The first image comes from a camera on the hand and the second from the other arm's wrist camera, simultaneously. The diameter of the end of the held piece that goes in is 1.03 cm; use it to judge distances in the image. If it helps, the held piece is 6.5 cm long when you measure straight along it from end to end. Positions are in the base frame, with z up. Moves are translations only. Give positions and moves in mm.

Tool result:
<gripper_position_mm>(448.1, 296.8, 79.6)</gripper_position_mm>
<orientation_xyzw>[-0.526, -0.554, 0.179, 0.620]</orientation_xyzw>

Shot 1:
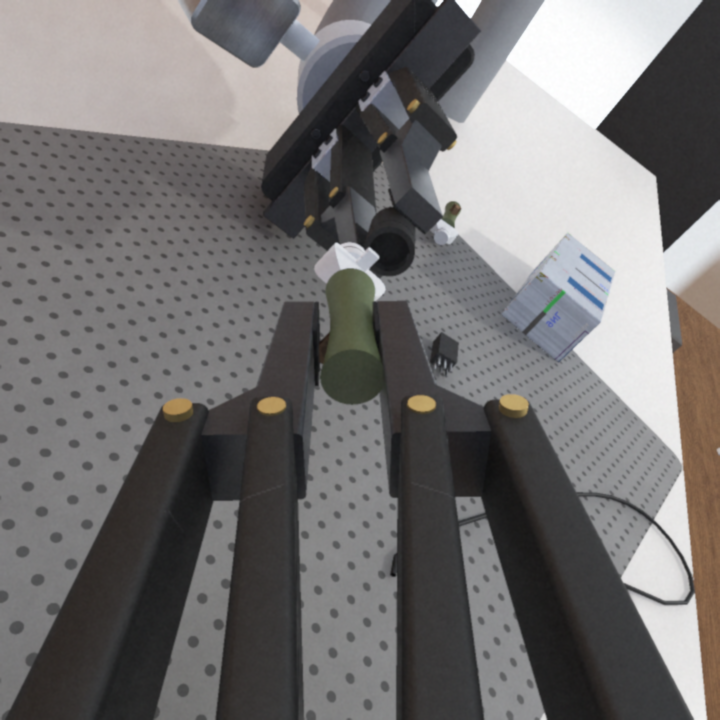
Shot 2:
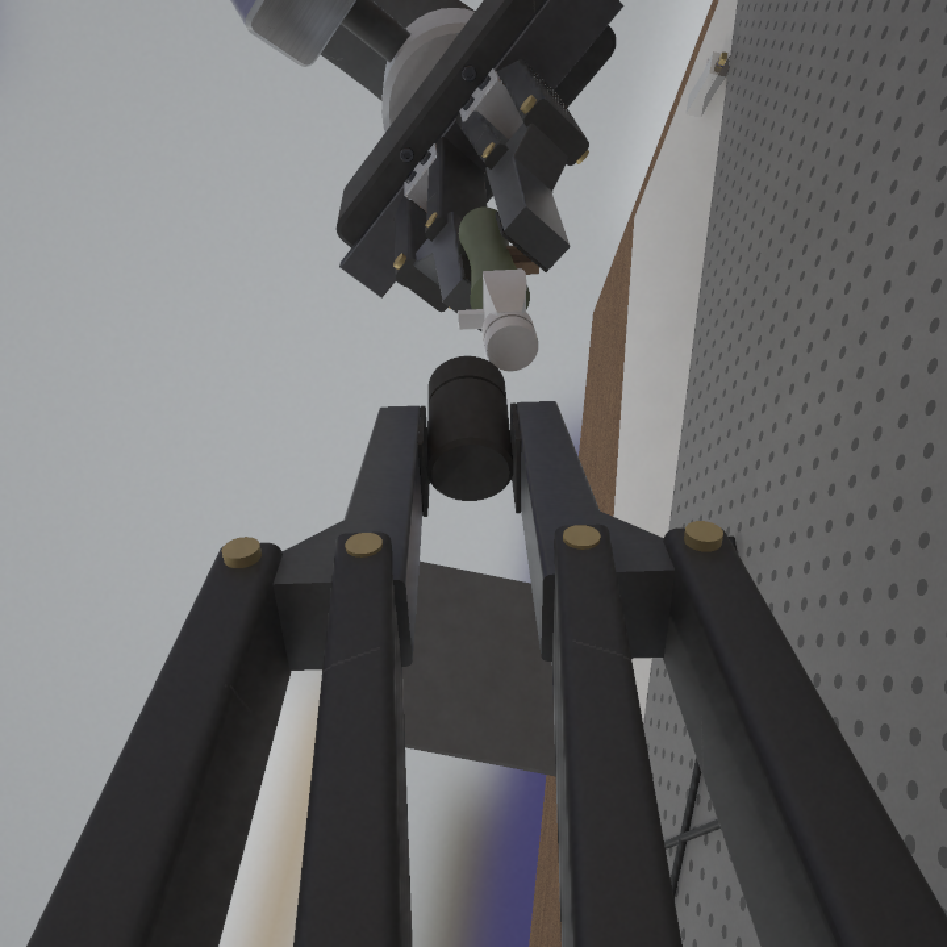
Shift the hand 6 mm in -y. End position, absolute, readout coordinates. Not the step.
(448.1, 290.8, 79.6)
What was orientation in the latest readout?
[-0.526, -0.554, 0.179, 0.620]
